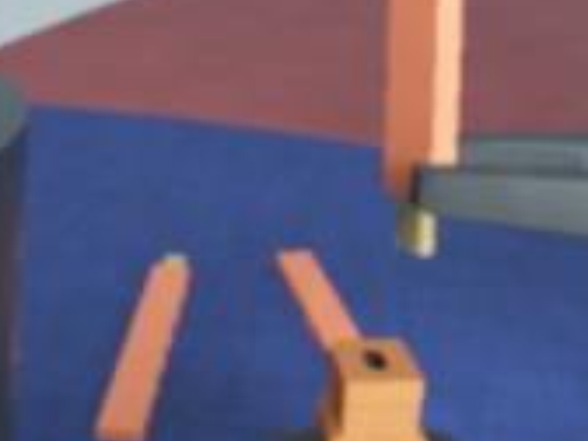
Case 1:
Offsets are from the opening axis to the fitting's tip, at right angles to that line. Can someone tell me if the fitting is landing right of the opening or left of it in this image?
It's landing right of it.
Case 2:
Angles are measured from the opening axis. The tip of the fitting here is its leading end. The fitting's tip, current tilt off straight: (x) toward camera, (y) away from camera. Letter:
x
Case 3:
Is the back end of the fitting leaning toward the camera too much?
No
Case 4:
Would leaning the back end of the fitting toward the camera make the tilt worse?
No
